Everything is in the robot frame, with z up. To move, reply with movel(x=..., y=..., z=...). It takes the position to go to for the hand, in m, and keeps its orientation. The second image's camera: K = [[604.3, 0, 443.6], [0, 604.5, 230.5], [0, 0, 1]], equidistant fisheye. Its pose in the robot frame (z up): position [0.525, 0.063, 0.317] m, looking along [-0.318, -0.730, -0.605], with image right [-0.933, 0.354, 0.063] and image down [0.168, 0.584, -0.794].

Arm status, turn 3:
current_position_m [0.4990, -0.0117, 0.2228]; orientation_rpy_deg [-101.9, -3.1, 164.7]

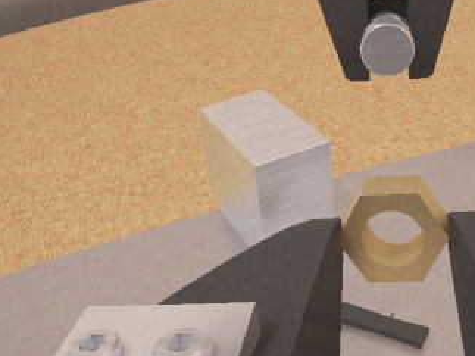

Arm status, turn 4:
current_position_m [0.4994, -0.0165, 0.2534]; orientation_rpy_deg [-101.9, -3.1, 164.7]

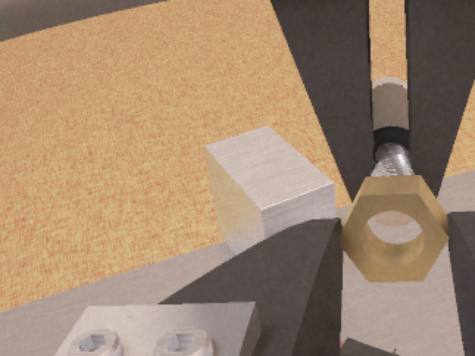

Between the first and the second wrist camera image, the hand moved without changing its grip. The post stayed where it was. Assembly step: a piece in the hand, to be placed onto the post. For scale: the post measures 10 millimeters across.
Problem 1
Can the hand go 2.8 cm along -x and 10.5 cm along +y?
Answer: movel(x=0.4714, y=0.0885, z=0.2534)
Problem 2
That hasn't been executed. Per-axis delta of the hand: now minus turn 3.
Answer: [0.0004, -0.0048, 0.0306]
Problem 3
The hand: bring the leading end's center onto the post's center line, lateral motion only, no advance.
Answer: movel(x=0.4997, y=-0.0159, z=0.2503)
